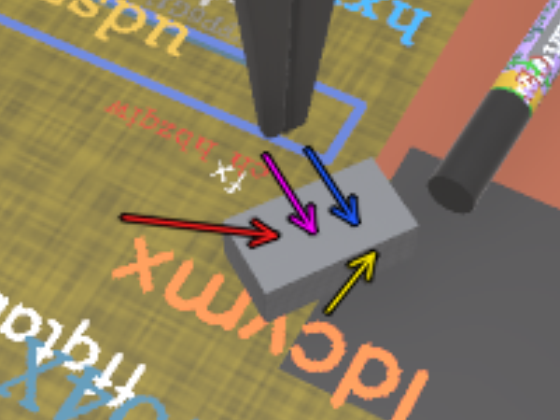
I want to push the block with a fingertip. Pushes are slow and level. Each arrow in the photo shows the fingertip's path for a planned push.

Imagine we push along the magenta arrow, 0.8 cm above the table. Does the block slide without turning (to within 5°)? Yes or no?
Yes

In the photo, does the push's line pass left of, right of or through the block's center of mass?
Through it

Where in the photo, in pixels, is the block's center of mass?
(319, 239)
